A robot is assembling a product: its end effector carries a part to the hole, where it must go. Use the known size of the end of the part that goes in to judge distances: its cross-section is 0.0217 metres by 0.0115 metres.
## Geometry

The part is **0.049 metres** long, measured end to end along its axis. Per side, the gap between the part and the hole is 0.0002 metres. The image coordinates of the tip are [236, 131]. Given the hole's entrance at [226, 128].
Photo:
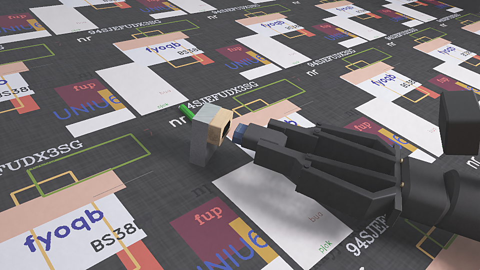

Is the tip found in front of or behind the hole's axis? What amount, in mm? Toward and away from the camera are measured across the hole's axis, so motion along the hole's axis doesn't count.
Hard to tell from this view: probably between 10.0 mm in front and 9.0 mm behind. I'd look again from closer, or from another side.
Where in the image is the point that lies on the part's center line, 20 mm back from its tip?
[255, 137]
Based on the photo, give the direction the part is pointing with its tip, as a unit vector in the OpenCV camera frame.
[-0.94, -0.30, 0.18]
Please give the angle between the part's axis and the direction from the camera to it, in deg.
79
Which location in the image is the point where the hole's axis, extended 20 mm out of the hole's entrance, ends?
[245, 134]
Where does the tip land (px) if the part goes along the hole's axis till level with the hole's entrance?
[226, 128]
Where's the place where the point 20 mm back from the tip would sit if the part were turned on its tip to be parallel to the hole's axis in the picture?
[255, 137]
